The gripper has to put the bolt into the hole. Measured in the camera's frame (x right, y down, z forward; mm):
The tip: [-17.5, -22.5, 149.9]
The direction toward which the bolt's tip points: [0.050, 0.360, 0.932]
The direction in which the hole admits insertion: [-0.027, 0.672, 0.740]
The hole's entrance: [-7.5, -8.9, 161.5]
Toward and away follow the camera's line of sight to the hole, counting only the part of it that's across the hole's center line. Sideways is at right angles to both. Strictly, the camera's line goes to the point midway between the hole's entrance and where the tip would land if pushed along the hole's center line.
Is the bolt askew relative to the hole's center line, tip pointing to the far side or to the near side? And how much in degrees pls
Far side, 20.7°
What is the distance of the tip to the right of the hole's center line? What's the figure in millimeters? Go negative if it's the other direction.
-10
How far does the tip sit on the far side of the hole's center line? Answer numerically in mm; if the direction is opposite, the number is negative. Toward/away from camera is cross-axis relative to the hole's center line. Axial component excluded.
3
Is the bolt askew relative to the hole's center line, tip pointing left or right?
Right
